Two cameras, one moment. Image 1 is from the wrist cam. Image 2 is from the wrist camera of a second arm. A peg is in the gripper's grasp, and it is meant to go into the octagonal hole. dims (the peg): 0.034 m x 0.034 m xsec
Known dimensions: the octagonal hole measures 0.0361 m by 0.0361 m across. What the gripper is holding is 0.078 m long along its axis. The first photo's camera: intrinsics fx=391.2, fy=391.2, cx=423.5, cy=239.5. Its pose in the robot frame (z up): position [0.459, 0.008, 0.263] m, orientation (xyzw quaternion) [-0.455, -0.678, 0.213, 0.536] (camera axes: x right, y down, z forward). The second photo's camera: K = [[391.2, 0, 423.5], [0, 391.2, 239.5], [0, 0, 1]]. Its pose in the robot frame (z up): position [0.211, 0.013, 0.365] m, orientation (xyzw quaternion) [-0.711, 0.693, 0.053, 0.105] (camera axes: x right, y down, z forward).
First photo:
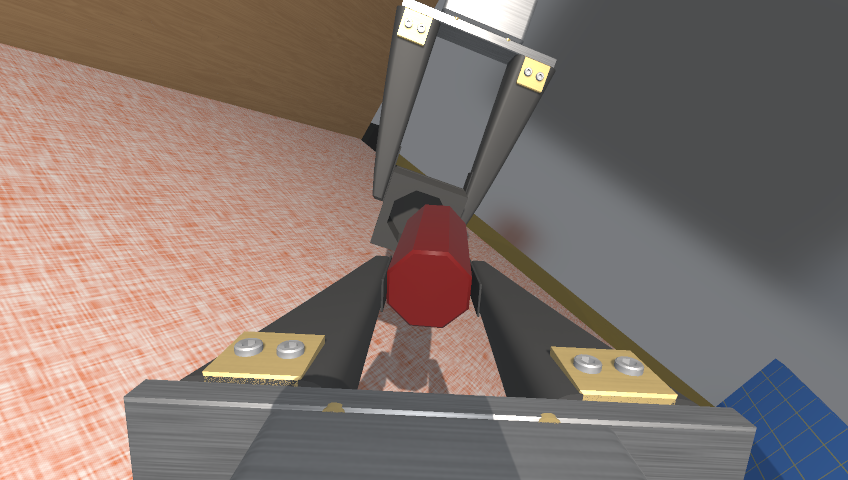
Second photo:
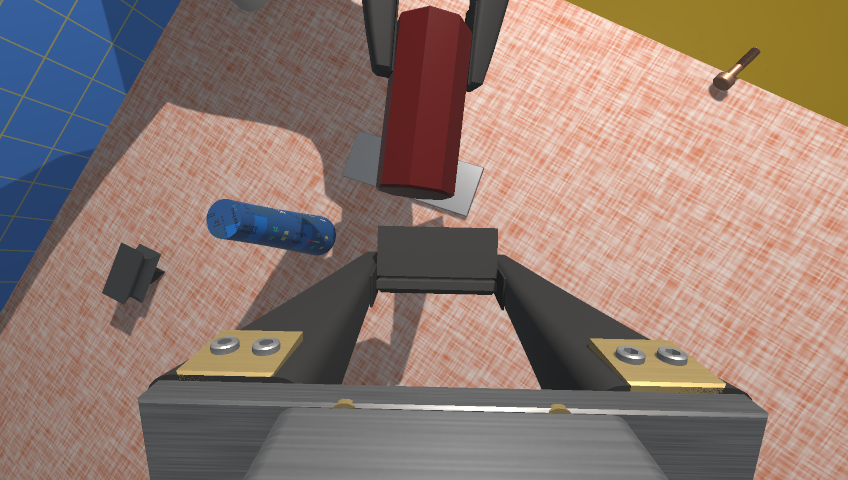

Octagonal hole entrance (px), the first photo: (418, 220)
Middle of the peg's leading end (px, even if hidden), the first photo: (435, 232)
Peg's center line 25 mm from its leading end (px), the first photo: (434, 247)
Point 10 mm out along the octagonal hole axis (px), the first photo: (418, 225)
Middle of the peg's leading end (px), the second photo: (414, 194)
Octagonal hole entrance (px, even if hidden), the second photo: (436, 229)
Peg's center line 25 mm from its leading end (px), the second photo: (420, 140)
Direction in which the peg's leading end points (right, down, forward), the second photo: [-0.11, 0.99, -0.02]
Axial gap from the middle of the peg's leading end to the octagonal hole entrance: 16.2 mm
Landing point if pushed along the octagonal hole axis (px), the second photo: (413, 229)
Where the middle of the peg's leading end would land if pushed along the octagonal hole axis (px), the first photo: (434, 224)
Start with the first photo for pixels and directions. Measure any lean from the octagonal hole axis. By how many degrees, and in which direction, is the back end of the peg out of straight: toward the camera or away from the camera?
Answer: 1.9°, toward the camera
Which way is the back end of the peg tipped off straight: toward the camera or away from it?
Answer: The back end is tipped toward the camera.
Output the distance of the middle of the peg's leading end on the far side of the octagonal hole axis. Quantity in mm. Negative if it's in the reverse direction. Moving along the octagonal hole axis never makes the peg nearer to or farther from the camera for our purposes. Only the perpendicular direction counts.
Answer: 3.1
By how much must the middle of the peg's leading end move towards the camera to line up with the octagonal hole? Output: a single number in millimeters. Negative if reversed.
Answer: 3.1
